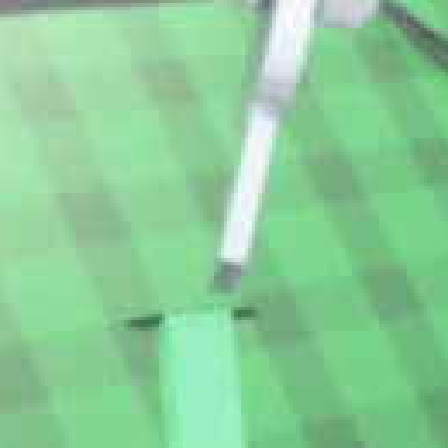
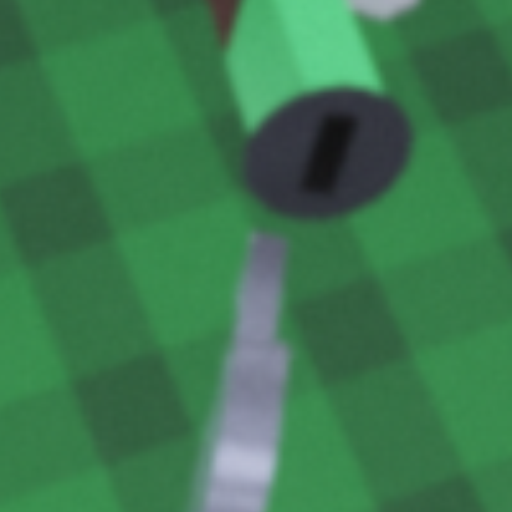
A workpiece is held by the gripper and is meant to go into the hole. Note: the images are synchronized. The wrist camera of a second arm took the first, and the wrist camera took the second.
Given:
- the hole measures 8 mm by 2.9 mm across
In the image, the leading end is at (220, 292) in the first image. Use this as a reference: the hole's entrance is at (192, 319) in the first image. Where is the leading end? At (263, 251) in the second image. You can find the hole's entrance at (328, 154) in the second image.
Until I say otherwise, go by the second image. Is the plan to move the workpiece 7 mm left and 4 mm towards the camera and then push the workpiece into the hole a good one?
Not yet. That move goes the wrong way. Tilt the workpiece's rear end 14° right and 11° away from the camera, pivoting on its leading end. Move the workpiece 7 mm right and 4 mm towards the camera. Then push it straight in.
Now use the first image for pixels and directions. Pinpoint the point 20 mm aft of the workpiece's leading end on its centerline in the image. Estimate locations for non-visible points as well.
(260, 112)
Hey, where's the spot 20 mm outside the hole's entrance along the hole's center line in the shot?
(173, 124)
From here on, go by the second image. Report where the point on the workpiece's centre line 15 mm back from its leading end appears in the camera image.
(245, 371)
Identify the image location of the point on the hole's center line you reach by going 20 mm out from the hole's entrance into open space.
(391, 331)
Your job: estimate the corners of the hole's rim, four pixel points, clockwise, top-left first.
(324, 112), (359, 115), (332, 194), (297, 192)
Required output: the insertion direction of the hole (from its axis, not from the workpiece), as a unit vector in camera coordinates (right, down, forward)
[-0.22, -0.72, 0.66]
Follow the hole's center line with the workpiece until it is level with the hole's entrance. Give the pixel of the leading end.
(254, 222)
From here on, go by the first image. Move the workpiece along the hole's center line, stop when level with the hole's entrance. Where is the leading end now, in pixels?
(223, 324)
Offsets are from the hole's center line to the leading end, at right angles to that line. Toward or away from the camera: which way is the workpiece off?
Away from the camera
